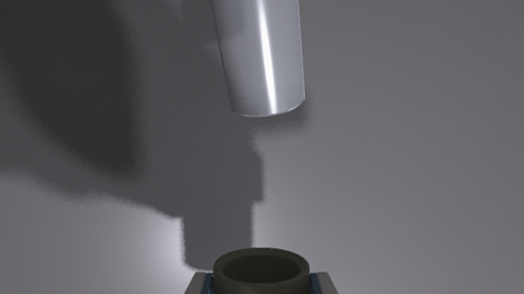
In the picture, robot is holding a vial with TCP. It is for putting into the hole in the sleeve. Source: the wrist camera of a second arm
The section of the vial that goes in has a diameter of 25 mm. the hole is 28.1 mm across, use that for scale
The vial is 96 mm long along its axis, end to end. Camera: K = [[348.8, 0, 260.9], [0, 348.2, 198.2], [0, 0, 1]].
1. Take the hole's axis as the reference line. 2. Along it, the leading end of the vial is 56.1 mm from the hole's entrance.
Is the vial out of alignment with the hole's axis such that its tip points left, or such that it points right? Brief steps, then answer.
Tip at [267, 104]
20 mm back along its center line: [259, 39]
If it were straight, that would be at [268, 39]
The difference has a component of 8.6 px left
At about 3.2 px/mm, that's 8.6 / 3.2 = 2.7 mm
Its rear end leans asin(2.7 / 20) = 8° that way, so its tip points right
Final answer: right

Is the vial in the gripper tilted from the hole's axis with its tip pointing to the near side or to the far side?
far side

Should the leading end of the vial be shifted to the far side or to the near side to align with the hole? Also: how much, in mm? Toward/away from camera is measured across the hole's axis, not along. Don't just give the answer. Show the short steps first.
Tip at [267, 104], hole at [261, 263]
Gap along the axis ≈ 56.1 mm
Pushed straight in, it lands at [267, 261]
Its miss has a component of 1.8 px to the far side
Scale that way ≈ 1.06 px/mm
Offset = 1.8 / 1.06 = 1.7 mm
Final answer: 1.7 mm to the near side
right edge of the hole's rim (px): [300, 263]
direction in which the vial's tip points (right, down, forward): [0.14, 0.82, 0.55]
